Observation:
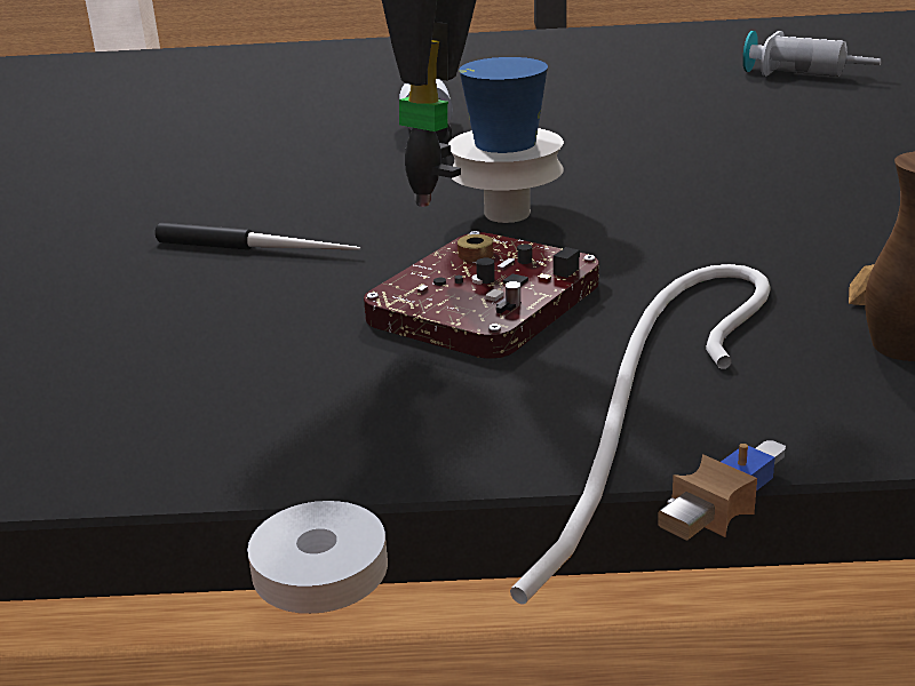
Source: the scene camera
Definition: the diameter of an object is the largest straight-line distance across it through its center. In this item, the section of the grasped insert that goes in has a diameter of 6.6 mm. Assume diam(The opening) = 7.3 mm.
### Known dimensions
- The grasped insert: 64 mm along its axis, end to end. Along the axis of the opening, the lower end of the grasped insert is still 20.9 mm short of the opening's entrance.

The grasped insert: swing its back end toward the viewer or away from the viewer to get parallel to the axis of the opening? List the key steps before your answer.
Tip at [422, 205]
30 mm back along its center line: [423, 130]
If it were straight, that would be at [418, 132]
The difference has a component of 1.4 px away from the viewer
At about 0.76 px/mm, that's 1.4 / 0.76 = 1.8 mm
Its back end leans asin(1.8 / 30) = 3° that way, so its tip points toward the viewer
=> toward

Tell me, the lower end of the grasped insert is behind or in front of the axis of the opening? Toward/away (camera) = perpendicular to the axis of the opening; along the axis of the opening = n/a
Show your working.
Tip at [422, 205], opening at [475, 240]
Gap along the axis ≈ 20.9 mm
Pushed straight in, it lands at [425, 253]
Its miss has a component of 9.9 px toward the viewer
Scale that way ≈ 0.94 px/mm
Offset = 9.9 / 0.94 = 10.5 mm
=> in front

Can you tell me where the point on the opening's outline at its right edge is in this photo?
[483, 240]

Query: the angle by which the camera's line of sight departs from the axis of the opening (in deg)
68°

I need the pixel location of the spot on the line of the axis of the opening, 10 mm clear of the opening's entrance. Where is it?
[474, 218]
